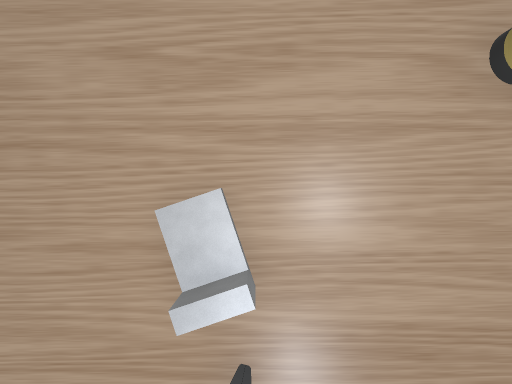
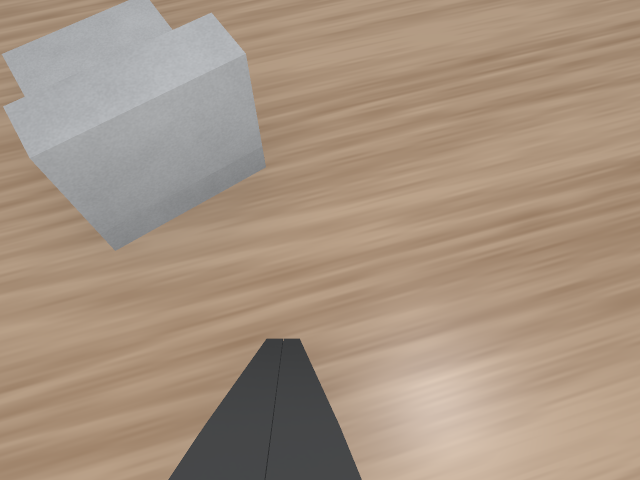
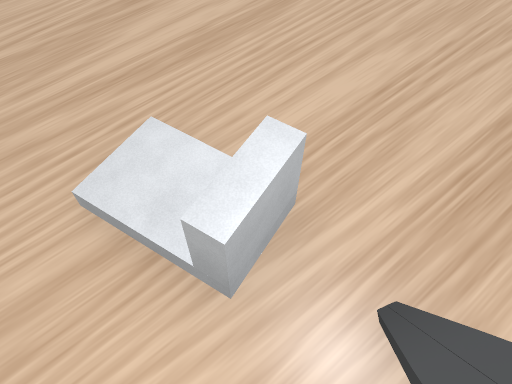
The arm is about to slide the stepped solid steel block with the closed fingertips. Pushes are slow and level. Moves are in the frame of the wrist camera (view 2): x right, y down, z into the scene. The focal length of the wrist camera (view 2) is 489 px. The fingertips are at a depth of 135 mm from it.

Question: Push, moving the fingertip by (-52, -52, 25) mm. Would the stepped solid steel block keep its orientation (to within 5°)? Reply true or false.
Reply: false

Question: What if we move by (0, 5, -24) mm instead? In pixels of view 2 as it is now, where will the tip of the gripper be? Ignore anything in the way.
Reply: (275, 388)
